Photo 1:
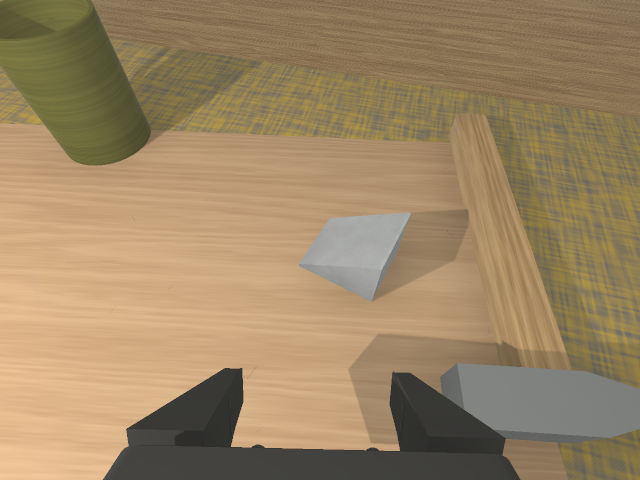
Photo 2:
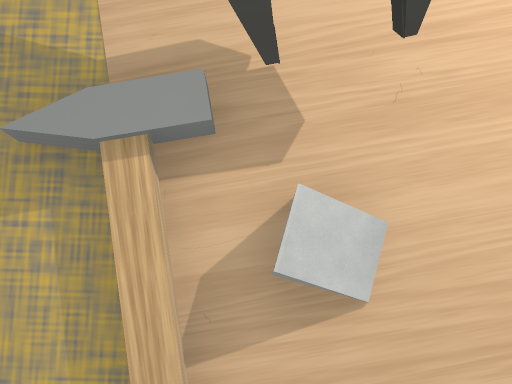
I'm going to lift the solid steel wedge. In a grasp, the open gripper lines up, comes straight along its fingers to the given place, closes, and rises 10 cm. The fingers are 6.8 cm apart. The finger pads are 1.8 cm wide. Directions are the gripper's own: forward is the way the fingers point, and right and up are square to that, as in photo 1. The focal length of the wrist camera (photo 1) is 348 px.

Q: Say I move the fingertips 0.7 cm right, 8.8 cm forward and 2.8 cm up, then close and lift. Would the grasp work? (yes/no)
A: no
